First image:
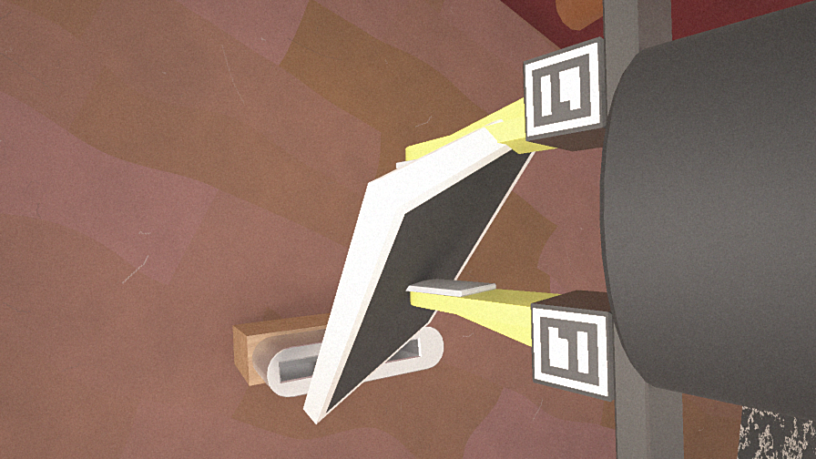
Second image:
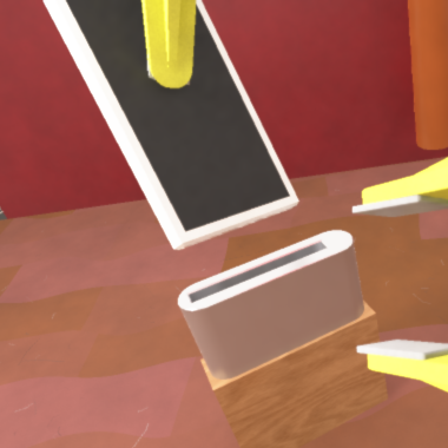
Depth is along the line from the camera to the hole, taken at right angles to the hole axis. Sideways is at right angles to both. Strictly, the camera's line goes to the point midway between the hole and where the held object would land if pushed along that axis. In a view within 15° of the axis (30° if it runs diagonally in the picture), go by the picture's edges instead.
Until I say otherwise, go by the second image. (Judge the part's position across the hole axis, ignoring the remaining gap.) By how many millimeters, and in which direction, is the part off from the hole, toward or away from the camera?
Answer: 2.1 mm away from the camera
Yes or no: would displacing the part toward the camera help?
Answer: Yes
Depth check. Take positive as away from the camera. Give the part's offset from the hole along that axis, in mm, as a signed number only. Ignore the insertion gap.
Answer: +2.1
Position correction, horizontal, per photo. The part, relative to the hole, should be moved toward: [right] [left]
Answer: Right
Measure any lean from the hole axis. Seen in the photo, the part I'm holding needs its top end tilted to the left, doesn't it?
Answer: No
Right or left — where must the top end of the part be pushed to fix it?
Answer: It must be pushed to the right.
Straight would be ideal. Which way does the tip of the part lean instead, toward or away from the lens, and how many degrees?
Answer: Toward the lens, 34°
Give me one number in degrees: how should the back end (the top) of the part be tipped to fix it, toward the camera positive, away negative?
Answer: +34°
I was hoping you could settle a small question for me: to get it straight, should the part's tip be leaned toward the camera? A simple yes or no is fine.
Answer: No
